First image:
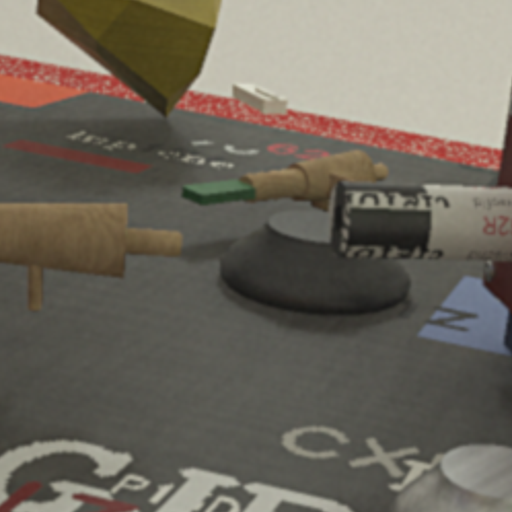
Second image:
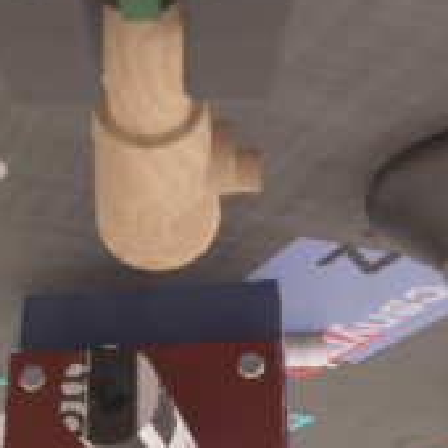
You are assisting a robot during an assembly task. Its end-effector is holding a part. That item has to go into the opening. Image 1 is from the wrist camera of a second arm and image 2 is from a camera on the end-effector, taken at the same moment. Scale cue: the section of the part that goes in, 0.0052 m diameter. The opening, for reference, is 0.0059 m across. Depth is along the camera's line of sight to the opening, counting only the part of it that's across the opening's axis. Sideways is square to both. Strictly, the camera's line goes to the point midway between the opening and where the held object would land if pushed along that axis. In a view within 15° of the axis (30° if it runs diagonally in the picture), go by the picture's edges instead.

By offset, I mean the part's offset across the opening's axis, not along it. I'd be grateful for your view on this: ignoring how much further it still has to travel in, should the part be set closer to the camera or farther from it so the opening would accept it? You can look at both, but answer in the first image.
closer

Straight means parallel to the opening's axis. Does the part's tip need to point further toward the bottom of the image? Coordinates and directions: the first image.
No

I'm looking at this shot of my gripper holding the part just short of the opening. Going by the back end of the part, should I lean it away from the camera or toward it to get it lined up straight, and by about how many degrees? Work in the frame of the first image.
Toward the camera, 7°
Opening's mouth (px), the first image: [338, 219]
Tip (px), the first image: [181, 244]
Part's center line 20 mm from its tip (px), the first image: [77, 238]
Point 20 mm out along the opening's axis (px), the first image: [238, 216]
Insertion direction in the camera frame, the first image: [0.92, -0.01, 0.39]
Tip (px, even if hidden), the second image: [160, 248]
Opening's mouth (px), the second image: [109, 394]
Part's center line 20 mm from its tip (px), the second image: [155, 176]
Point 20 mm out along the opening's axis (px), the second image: [78, 351]
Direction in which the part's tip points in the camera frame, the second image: [0.03, 0.51, 0.86]
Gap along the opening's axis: 28.5 mm
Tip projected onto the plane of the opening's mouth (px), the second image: [190, 323]
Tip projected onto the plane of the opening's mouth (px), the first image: [318, 247]
